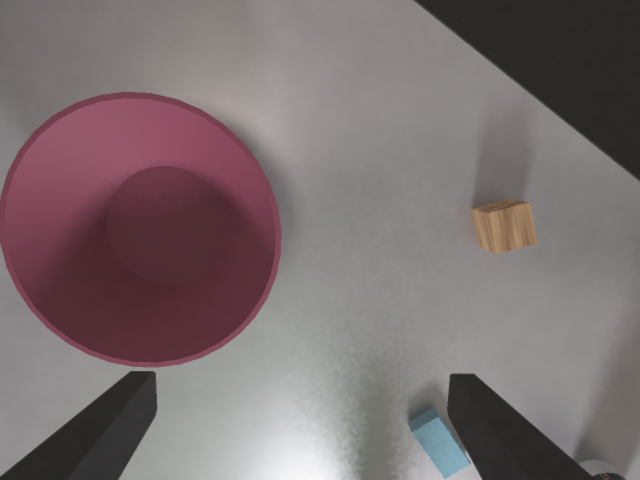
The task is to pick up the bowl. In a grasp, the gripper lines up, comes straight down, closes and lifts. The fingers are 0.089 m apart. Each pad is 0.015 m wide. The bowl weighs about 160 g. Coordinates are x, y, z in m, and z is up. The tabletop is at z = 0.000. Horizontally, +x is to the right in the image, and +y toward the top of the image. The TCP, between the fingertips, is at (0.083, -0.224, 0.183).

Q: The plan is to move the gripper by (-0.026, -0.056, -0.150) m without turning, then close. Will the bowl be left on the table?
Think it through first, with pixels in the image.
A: Open fingertips: (202, 352) and (334, 353)
Their height above the table: 0.033 m
Way in: a finger hits the bowl at (187, 355).
Answer: Yes.
